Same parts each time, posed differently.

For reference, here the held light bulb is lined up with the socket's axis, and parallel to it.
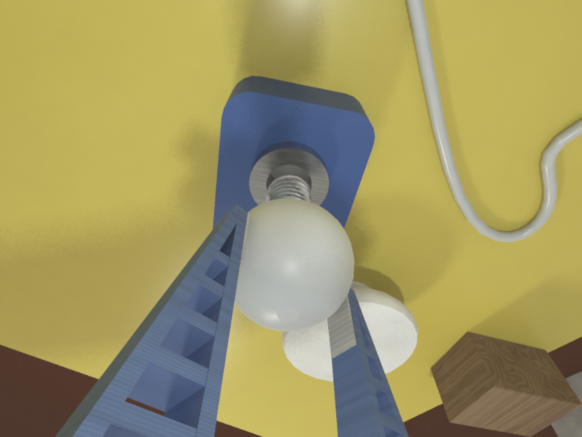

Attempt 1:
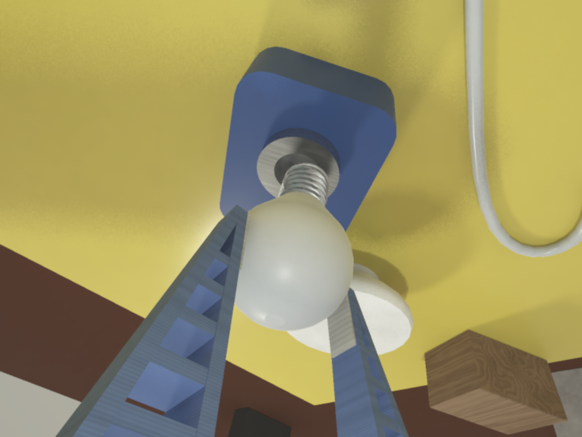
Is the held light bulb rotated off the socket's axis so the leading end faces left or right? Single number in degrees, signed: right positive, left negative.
0
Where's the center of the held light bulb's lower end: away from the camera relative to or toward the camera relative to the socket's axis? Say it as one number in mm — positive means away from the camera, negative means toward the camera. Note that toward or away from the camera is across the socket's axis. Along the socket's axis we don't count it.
-0.9
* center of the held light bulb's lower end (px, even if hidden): (306, 180)
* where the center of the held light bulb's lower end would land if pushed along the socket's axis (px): (308, 174)
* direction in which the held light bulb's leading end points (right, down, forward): [0.17, -0.69, 0.70]

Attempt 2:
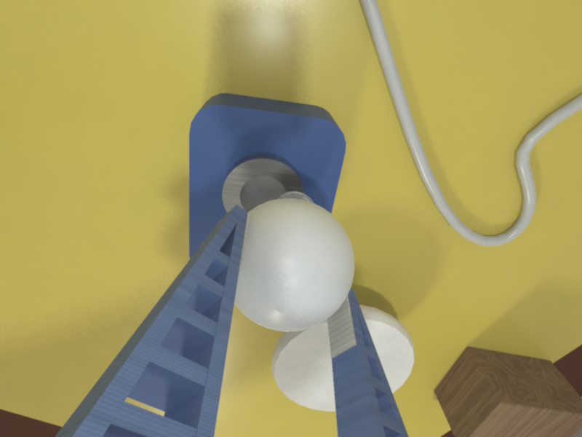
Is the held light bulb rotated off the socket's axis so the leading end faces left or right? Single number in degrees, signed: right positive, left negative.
6
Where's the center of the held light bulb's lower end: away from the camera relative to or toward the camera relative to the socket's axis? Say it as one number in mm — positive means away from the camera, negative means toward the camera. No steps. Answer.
5.7
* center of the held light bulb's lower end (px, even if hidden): (294, 210)
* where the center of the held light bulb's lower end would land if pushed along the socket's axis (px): (294, 208)
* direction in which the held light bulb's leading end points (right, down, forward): [0.06, -0.42, 0.91]

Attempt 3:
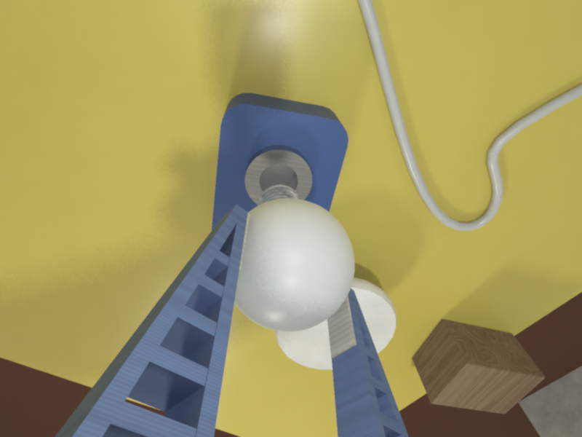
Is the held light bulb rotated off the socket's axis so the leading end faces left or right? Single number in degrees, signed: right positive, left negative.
-2
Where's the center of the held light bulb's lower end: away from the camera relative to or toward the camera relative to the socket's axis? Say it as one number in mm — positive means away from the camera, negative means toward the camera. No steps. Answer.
-4.8
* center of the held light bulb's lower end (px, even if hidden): (279, 203)
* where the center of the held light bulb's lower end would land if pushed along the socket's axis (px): (276, 172)
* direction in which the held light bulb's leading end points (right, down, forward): [-0.10, -0.49, 0.87]
